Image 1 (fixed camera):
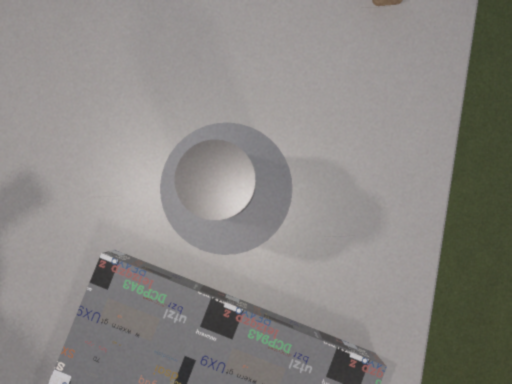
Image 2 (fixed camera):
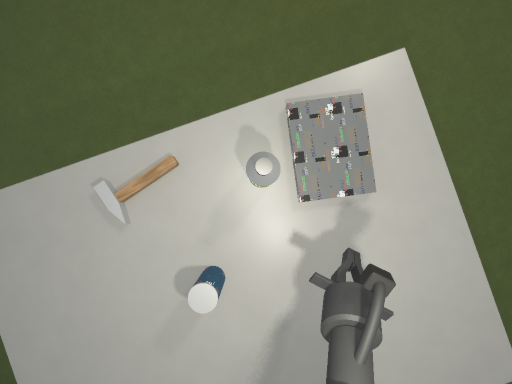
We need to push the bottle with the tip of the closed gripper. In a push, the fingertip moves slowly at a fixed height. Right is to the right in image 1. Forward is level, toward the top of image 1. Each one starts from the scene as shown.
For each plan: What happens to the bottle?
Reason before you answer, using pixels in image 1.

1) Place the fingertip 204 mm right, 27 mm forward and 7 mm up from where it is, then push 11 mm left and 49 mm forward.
Center of mass: (232, 193)
Path: (238, 265) to (207, 128)
The push is 173 mm up, and the edge of the base is 31 mm past the center of mass.
Tipping takes table friction over about 0.2, and most tables have more.
Answer: It starts to tip over.

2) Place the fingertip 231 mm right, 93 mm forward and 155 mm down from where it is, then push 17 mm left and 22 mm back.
Center of mass: (232, 193)
Path: (285, 148) to (263, 178)
The push is 11 mm up, and the edge of the base is 31 mm past the center of mass.
Tipping takes table friction over about 2.8, and most tables have less.
Answer: It slides along, and stays upright.

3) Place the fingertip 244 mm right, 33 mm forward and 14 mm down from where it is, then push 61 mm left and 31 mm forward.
Center of mass: (232, 193)
Path: (340, 243) to (189, 168)
The push is 153 mm up, and the edge of the base is 31 mm past the center of mass.
Tipping takes table friction over about 0.2, and most tables have more.
Answer: It starts to tip over.
